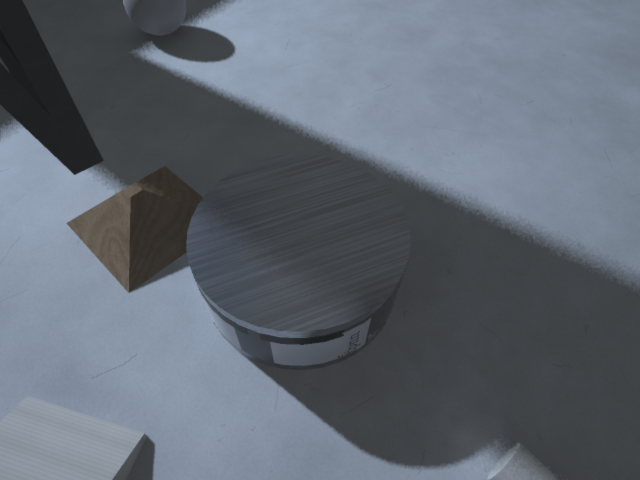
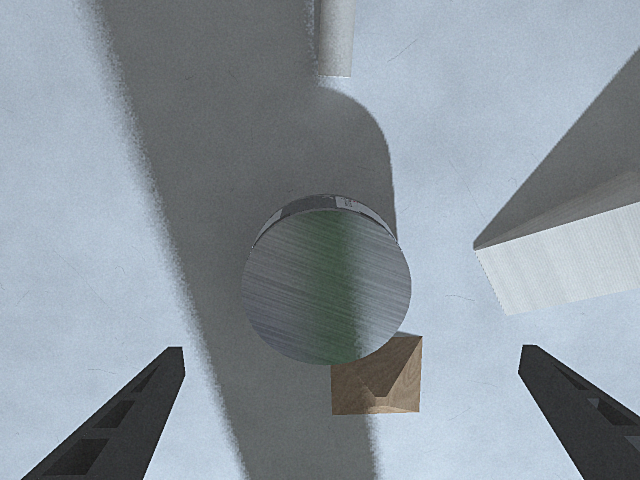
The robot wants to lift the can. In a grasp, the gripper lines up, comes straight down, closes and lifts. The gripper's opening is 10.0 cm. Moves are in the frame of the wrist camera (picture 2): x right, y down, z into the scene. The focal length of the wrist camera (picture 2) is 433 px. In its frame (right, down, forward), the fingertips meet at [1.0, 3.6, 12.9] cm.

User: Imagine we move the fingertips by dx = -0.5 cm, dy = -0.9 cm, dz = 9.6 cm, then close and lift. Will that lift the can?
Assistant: Yes.

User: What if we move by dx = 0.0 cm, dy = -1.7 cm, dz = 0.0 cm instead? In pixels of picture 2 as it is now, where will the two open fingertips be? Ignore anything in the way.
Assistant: [184, 303] and [520, 302]

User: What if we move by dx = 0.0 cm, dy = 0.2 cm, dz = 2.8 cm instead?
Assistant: [208, 344] and [484, 343]

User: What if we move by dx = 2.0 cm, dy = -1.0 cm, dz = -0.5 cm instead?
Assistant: [249, 329] and [599, 328]

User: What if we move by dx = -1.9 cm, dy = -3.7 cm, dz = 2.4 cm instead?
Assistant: [152, 235] and [436, 234]
